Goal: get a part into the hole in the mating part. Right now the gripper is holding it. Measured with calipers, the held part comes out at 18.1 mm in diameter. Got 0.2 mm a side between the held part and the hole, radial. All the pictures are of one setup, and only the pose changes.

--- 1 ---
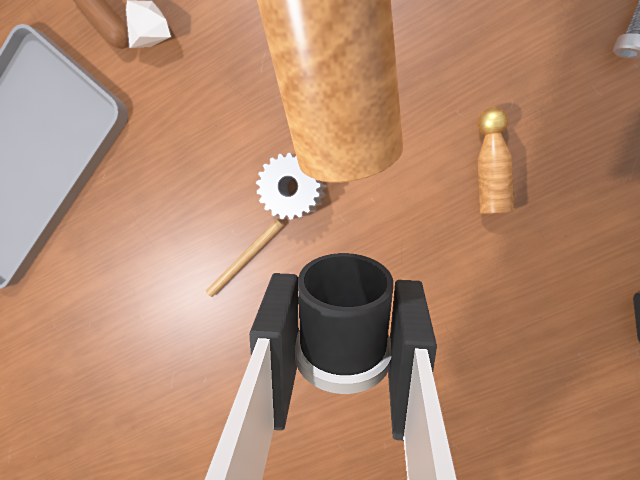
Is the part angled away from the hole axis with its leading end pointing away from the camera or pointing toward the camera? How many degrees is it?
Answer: Away, 6.2°

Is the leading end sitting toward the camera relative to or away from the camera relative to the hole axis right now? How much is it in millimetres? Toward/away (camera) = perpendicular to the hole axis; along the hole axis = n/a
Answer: Toward, 6 mm

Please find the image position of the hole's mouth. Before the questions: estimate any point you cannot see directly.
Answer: (345, 279)

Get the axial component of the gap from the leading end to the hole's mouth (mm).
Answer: 31 mm

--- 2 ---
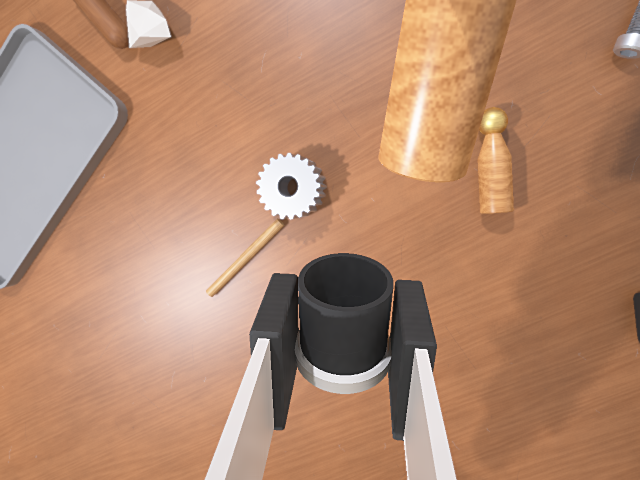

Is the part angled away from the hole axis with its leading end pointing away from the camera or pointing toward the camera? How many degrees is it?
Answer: Toward, 2.4°

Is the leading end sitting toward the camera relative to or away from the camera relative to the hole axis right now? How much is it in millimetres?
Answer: Away, 9 mm

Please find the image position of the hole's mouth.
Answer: (345, 279)

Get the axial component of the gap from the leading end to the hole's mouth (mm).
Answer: 24 mm

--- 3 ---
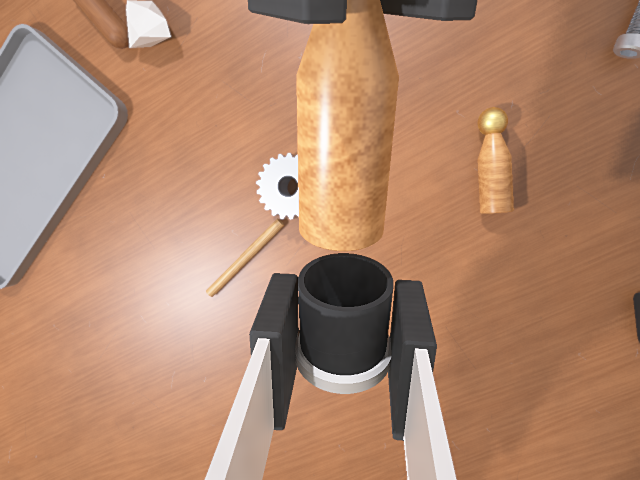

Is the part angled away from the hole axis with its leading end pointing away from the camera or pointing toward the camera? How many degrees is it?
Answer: Toward, 1.1°

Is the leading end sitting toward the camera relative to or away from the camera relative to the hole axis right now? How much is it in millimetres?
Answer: Away, 3 mm

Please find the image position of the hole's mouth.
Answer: (345, 279)

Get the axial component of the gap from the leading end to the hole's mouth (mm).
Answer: 11 mm

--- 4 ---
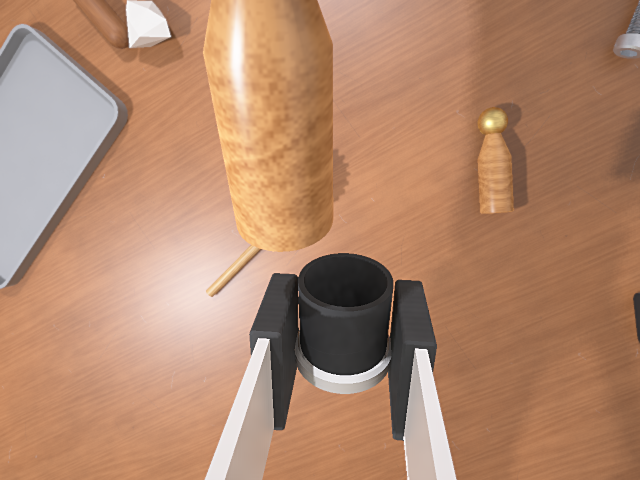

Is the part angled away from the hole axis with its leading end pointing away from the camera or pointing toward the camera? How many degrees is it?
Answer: Away, 9.4°

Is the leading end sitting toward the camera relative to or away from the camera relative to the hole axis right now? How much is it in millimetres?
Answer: Toward, 6 mm

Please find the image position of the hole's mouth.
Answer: (345, 279)

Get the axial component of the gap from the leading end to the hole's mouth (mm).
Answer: 18 mm

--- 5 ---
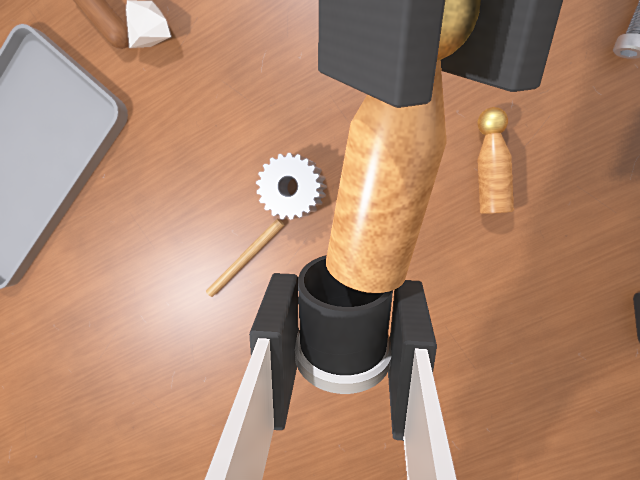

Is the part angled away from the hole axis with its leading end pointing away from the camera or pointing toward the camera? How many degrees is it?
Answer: Toward, 1.7°

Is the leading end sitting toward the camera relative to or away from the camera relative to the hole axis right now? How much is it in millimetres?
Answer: Away, 2 mm

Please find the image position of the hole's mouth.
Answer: (345, 279)

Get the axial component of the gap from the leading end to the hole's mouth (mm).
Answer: 2 mm

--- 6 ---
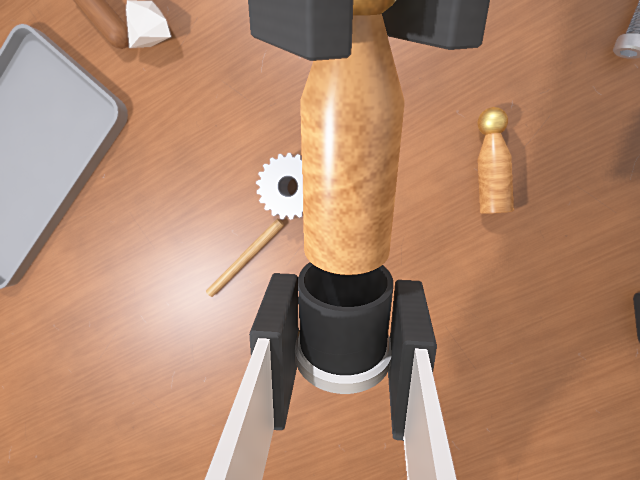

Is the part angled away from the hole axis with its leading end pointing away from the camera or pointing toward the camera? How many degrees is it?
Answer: 0.0°

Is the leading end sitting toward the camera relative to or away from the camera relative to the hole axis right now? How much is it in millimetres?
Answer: 0 mm

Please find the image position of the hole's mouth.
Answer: (345, 279)

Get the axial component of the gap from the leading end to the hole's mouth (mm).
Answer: 8 mm
